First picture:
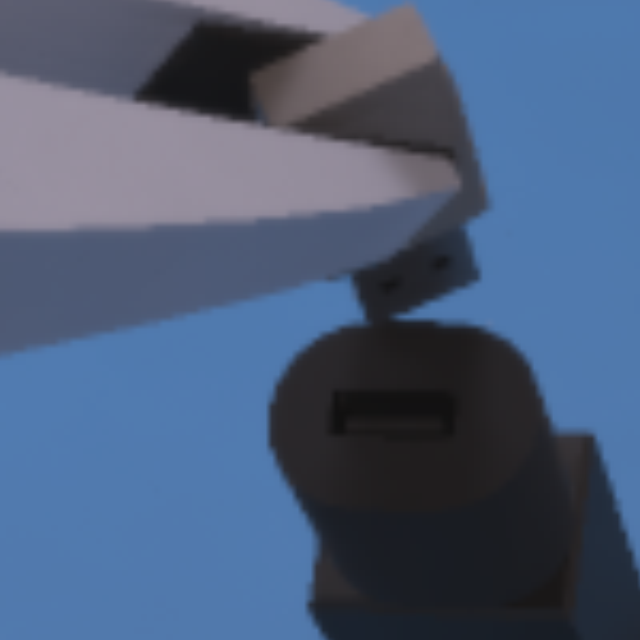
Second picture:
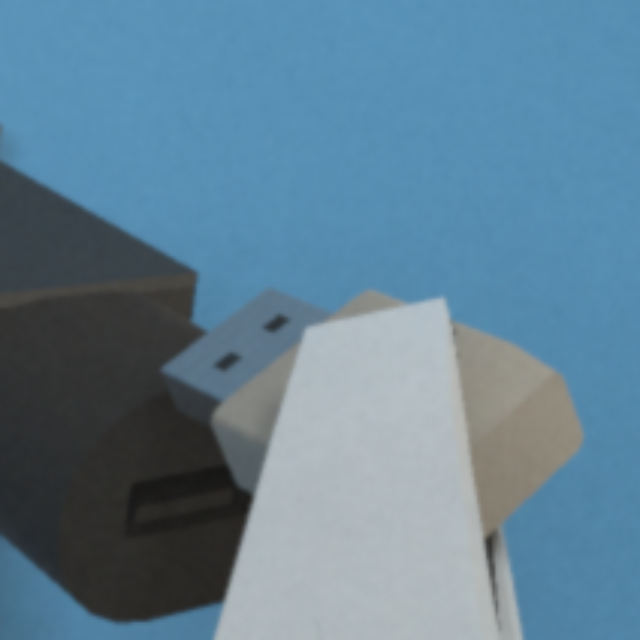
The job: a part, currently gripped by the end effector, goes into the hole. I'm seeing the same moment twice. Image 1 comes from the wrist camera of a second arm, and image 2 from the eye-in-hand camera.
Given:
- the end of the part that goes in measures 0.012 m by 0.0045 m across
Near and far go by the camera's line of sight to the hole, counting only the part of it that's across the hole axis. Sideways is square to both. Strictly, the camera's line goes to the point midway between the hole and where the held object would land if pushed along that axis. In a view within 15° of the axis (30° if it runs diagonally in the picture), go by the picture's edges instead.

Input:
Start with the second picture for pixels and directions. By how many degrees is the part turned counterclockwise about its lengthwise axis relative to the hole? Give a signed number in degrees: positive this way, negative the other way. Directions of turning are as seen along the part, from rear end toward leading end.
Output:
+30
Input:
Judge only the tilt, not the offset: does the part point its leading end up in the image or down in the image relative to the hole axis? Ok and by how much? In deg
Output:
down, 4°
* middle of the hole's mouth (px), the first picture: (392, 413)
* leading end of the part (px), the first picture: (418, 288)
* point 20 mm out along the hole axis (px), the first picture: (348, 317)
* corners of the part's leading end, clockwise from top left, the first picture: (354, 296), (465, 246), (482, 280), (370, 330)
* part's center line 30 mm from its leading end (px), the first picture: (357, 107)
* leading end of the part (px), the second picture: (223, 347)
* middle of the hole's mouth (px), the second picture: (191, 498)
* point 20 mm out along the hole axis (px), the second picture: (325, 597)
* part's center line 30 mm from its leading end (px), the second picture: (445, 448)
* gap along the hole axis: 0.5 mm
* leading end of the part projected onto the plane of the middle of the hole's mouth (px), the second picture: (220, 345)
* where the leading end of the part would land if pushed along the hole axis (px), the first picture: (419, 290)
